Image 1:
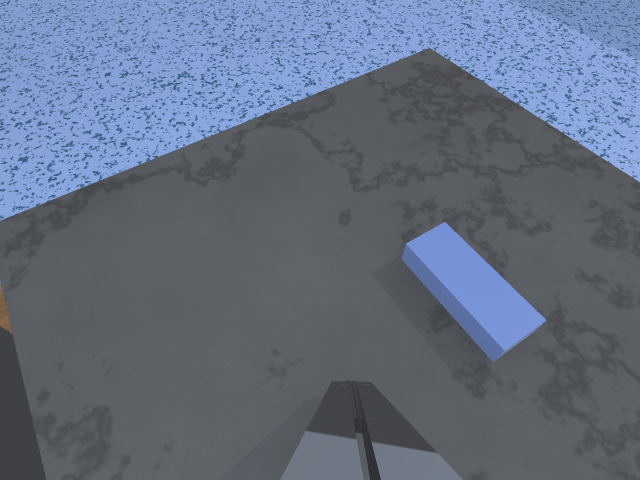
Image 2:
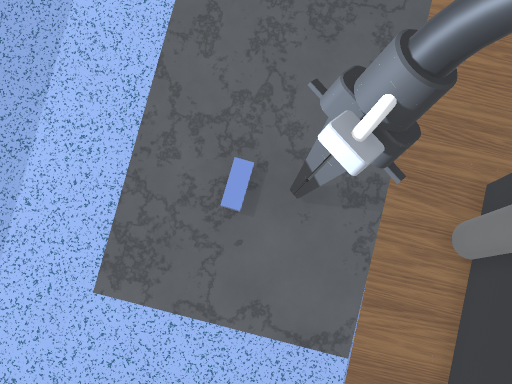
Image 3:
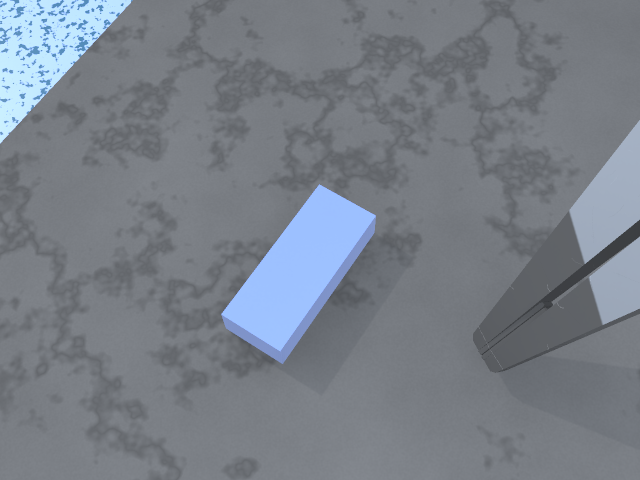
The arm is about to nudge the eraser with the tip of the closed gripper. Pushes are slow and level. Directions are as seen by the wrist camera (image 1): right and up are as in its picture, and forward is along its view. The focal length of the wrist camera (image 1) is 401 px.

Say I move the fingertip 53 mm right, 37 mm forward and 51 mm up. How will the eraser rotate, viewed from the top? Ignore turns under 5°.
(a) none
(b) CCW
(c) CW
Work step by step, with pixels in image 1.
The push goes from (350, 387) to (463, 243).
In image 1, it goes mostly up.
The center of mass is at (467, 286).
The push's line passes left of the center of mass.
Pushing up, left of the center of mass, turns it clockwise.
Answer: c
